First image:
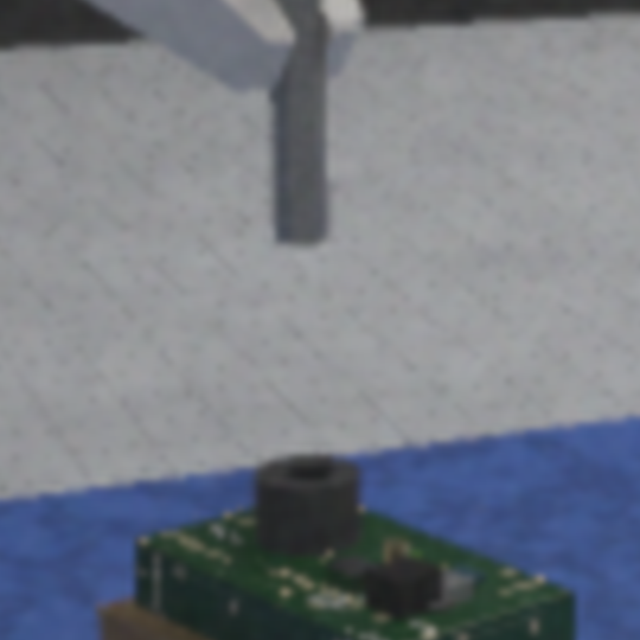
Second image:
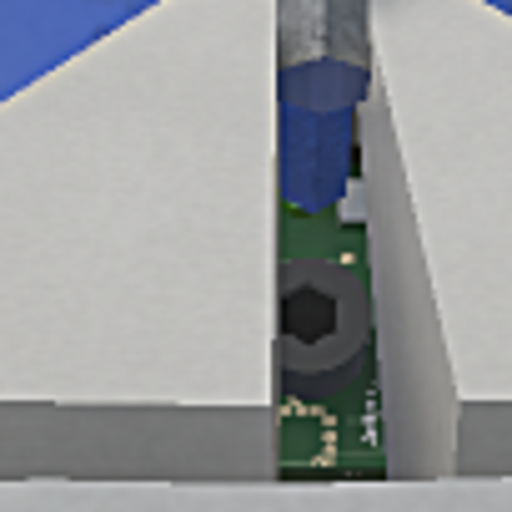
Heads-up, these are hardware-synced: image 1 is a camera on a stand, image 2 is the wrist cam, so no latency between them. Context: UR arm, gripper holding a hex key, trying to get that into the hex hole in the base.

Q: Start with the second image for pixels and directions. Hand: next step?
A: It's lined up and straight, so push it straight in.
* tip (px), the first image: (301, 241)
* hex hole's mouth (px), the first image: (307, 471)
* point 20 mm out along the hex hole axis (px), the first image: (304, 357)
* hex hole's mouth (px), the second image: (308, 313)
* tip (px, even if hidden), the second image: (312, 181)
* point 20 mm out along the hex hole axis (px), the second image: (310, 253)
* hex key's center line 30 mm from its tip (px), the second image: (317, 37)
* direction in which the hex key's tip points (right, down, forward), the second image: [-0.01, 0.62, 0.79]
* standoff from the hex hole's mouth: 39.7 mm
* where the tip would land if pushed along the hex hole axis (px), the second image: (308, 313)
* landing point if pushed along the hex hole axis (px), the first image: (307, 471)
